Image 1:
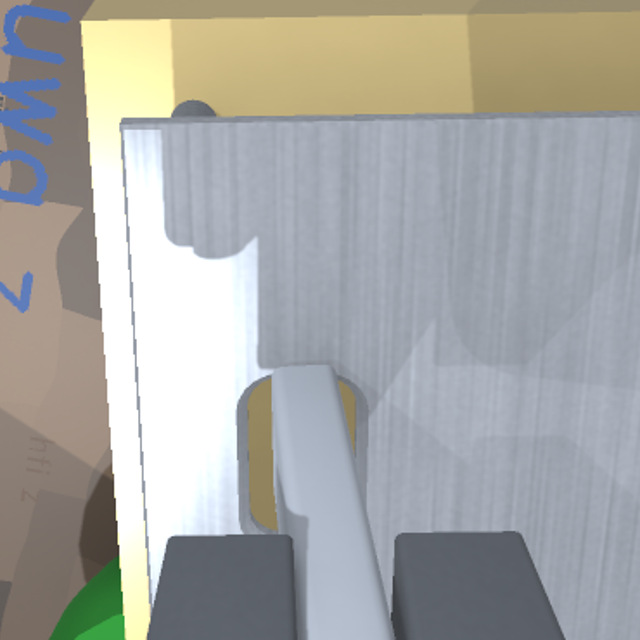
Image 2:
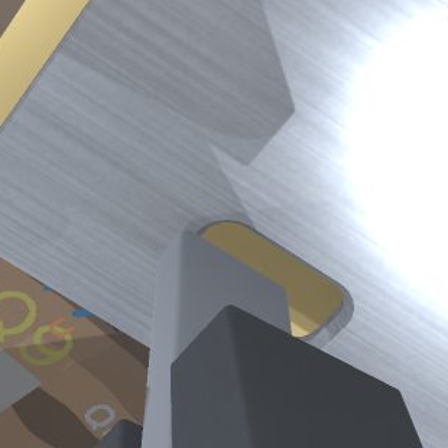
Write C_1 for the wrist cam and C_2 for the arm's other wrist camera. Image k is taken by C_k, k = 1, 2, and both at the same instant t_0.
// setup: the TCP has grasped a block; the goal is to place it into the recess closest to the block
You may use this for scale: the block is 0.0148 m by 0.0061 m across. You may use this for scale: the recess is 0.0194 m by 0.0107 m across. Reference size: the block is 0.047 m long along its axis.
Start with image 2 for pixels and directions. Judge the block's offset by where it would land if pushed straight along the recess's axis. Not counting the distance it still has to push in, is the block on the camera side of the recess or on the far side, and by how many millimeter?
On the camera side, 3.4 mm.

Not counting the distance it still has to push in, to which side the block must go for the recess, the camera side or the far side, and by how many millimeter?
To the far side, 3.4 mm.

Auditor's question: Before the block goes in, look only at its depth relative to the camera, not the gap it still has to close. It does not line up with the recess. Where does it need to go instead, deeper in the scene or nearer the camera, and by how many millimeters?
Deeper in the scene, 3.4 mm

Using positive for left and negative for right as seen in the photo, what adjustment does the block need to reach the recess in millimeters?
-4.6 mm

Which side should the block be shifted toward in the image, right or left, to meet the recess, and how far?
Right, 4.6 mm

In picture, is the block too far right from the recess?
No

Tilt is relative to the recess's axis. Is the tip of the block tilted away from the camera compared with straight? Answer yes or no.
yes

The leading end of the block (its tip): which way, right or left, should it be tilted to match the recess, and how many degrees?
Right, 2°

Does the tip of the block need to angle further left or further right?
Further right

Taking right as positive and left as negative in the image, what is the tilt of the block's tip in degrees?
-2°
